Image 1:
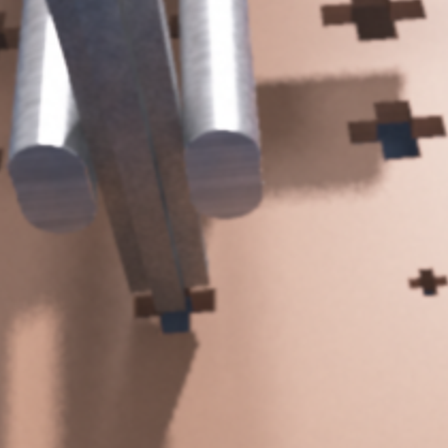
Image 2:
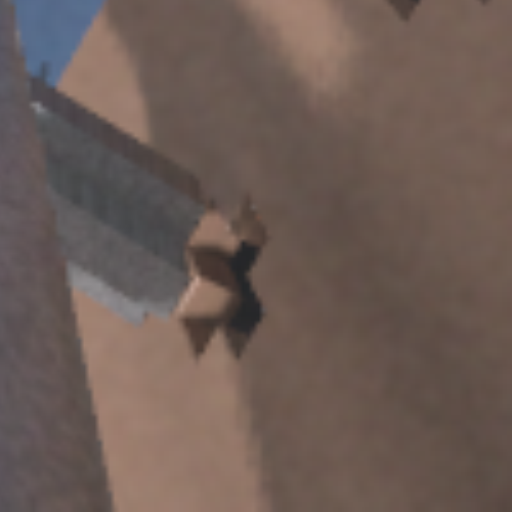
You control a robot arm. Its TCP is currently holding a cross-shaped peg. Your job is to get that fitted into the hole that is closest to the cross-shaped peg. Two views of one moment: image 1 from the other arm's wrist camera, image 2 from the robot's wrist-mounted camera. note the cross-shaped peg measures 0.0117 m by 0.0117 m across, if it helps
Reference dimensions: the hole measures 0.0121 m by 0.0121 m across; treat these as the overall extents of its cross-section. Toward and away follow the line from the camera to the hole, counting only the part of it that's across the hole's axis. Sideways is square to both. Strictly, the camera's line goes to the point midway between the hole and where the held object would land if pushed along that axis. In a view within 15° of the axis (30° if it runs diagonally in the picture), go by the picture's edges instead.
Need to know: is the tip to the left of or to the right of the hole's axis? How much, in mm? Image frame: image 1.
0.0 mm
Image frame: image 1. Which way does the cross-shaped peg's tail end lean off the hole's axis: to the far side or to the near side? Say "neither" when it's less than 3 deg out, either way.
Near side
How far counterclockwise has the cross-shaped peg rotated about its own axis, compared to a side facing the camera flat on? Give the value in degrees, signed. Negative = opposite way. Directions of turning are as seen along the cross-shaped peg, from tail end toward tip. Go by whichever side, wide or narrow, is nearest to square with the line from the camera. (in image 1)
-9
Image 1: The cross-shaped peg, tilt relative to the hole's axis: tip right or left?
Right
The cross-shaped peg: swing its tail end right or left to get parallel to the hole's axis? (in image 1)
Right
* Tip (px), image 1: [170, 278]
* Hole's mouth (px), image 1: [174, 302]
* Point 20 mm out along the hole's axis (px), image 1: [156, 201]
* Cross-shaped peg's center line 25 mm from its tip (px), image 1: [146, 174]
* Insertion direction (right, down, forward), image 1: [0.03, 0.71, 0.71]
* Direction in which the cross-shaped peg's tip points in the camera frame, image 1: [0.01, 0.52, 0.85]
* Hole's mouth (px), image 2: [221, 275]
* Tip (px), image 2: [171, 252]
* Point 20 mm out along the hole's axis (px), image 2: [28, 187]
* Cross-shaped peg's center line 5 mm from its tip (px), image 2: [120, 220]
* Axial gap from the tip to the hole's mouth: 5.2 mm
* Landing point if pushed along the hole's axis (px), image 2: [220, 275]
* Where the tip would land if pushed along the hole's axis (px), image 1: [174, 303]
